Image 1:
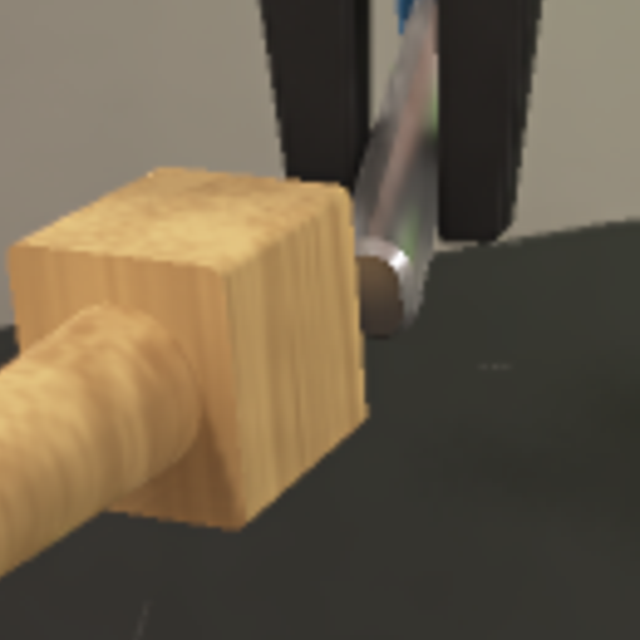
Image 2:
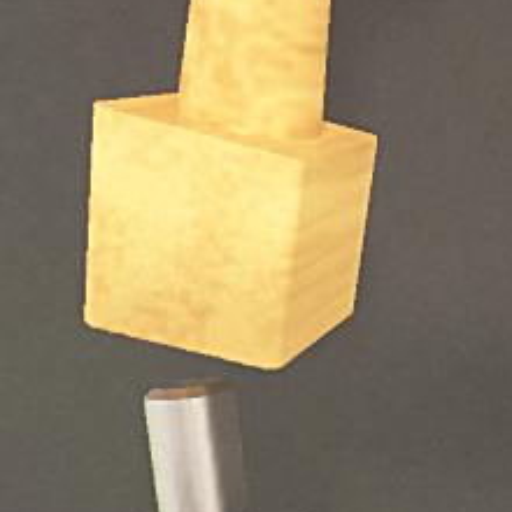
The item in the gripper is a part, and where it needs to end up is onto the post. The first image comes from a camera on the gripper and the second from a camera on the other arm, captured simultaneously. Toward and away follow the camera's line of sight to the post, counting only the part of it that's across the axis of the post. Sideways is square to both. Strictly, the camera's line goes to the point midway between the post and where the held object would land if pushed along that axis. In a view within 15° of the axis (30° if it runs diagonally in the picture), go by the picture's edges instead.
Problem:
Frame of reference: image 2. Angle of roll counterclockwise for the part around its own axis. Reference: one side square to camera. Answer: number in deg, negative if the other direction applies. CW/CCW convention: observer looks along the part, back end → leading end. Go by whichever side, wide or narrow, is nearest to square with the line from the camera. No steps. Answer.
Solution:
-23
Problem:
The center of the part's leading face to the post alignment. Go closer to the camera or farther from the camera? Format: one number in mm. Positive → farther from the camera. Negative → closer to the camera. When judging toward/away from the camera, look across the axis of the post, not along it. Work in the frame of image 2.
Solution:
+7.6
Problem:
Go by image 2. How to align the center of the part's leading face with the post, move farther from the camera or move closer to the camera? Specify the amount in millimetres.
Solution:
farther, 7.6 mm
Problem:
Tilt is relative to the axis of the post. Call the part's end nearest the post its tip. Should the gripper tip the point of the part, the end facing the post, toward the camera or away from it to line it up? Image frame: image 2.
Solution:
Toward the camera
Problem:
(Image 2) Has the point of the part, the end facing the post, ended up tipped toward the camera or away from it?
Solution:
Away from it
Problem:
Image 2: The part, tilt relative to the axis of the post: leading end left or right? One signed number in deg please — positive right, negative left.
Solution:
-10
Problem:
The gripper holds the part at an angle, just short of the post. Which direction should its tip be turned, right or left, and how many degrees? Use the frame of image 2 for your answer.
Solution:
Right, 10 degrees
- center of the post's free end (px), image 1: (372, 295)
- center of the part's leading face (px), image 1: (262, 296)
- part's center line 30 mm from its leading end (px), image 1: (55, 438)
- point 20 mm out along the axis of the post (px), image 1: (336, 426)
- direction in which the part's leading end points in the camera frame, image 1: [0.28, -0.38, 0.88]
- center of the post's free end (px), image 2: (189, 383)
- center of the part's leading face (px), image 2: (232, 317)
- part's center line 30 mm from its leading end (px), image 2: (261, 22)
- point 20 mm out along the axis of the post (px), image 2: (165, 198)
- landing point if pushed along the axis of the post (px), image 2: (240, 387)
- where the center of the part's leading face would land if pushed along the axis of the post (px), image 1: (278, 252)
